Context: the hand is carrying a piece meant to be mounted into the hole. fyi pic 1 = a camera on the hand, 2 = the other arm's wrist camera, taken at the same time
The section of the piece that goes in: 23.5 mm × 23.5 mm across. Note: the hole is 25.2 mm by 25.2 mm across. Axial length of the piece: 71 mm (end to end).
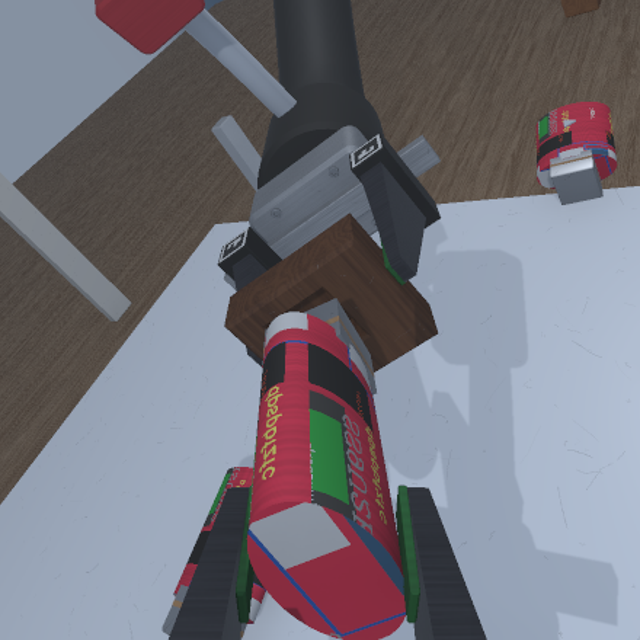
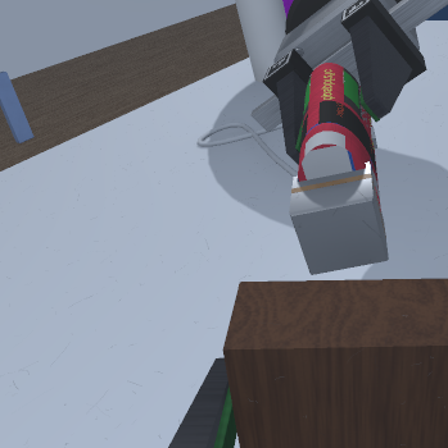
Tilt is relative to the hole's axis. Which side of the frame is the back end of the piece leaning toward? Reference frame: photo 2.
Left

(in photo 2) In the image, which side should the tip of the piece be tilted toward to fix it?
Left

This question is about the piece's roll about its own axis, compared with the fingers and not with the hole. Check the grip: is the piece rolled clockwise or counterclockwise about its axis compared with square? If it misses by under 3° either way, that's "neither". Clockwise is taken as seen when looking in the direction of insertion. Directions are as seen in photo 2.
Counterclockwise

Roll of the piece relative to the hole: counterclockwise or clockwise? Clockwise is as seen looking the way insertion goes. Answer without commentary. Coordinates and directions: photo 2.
Clockwise

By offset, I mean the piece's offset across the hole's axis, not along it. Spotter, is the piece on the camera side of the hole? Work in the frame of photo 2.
Yes

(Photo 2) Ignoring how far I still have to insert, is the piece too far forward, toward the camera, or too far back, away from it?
It's too far forward.

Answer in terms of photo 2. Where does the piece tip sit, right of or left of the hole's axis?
Left
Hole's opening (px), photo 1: (316, 331)
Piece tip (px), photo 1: (318, 340)
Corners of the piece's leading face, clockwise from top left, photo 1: (268, 328), (335, 298), (367, 351), (303, 379)
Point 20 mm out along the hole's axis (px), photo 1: (317, 372)
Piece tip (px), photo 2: (340, 239)
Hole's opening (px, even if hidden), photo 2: (378, 337)
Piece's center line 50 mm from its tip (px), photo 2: (339, 143)
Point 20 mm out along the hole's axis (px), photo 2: (375, 276)
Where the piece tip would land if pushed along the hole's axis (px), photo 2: (338, 305)
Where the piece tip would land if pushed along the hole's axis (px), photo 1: (317, 295)
